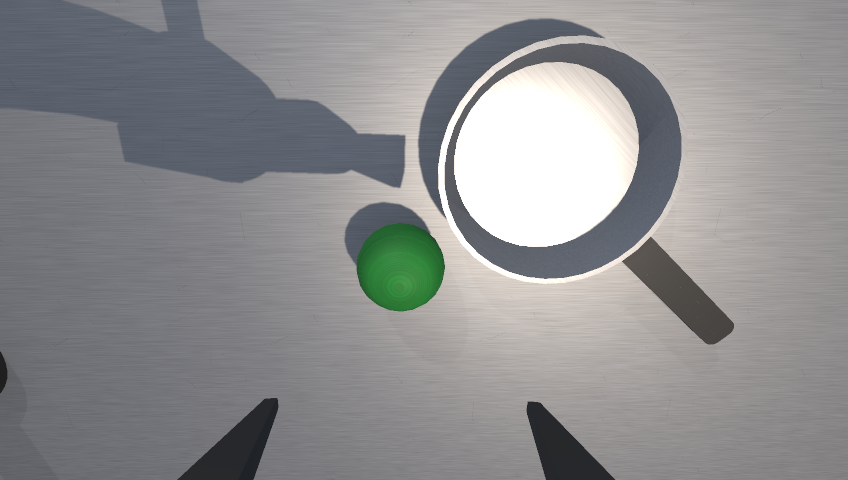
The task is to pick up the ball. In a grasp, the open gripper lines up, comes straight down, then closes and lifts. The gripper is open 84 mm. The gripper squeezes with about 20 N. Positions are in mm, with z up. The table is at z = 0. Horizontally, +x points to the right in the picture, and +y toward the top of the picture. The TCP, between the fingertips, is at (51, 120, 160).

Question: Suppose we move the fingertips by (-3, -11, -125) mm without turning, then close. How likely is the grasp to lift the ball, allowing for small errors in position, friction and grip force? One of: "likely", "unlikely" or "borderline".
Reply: borderline

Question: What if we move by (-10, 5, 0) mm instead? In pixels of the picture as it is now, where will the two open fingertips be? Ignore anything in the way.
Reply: (246, 390) and (499, 394)

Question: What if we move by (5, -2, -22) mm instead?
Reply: (309, 364) and (526, 368)
